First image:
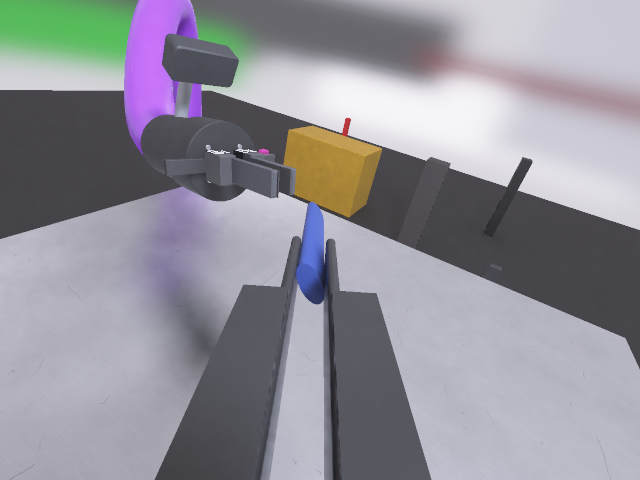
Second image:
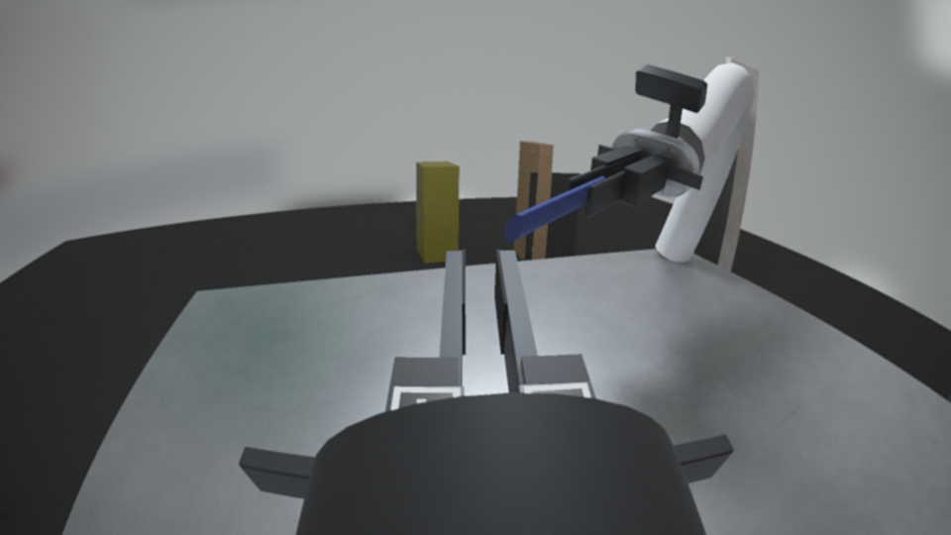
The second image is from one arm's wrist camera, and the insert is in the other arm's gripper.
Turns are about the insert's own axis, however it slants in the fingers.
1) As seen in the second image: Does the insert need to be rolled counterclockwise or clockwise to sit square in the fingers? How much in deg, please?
Counterclockwise, 25 degrees
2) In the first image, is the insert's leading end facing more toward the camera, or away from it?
Away
